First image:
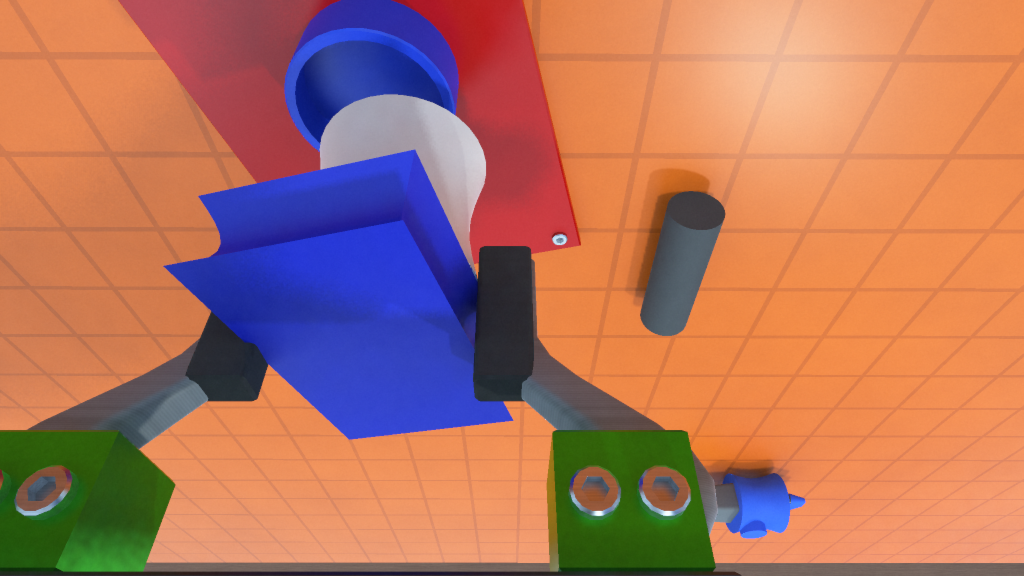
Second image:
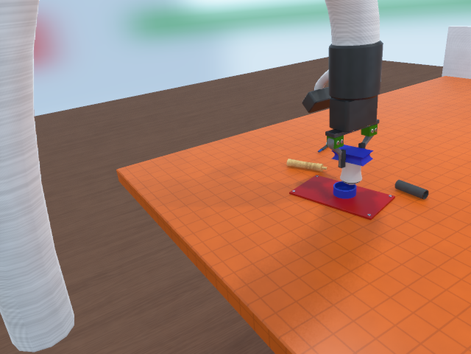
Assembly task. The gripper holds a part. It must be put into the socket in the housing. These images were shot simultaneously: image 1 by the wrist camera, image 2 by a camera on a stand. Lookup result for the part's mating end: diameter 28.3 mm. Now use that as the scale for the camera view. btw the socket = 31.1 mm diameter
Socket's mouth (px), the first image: [371, 110]
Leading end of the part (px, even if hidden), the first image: [408, 141]
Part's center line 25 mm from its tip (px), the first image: [393, 224]
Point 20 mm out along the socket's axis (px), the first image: [355, 171]
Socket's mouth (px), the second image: [344, 185]
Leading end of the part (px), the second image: [350, 182]
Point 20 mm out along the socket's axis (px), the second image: [345, 174]
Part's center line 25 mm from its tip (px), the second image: [351, 168]
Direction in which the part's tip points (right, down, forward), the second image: [0.08, 0.90, 0.42]
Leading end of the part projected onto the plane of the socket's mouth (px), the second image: [350, 185]
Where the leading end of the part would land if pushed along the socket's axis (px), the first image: [411, 129]
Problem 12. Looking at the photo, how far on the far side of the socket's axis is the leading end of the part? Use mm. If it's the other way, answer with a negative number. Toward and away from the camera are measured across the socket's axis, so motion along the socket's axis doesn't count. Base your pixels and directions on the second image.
+3
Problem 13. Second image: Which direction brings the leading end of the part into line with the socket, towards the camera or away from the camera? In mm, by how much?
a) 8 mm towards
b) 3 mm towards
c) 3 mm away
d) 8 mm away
b
